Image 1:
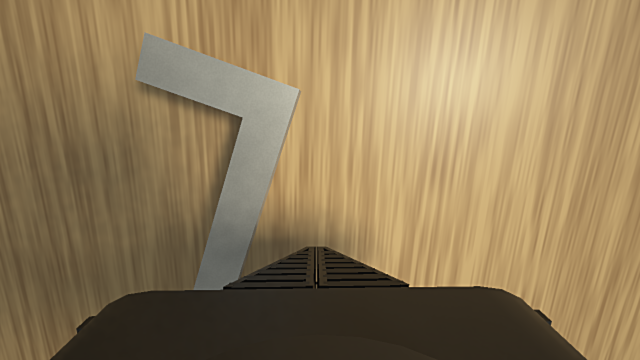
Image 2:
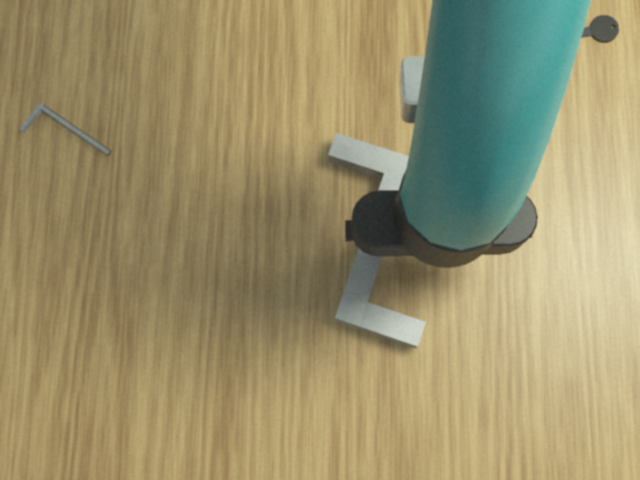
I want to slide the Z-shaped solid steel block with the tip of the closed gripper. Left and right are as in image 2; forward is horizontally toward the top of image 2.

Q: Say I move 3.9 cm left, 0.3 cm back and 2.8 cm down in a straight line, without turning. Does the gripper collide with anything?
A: Yes.
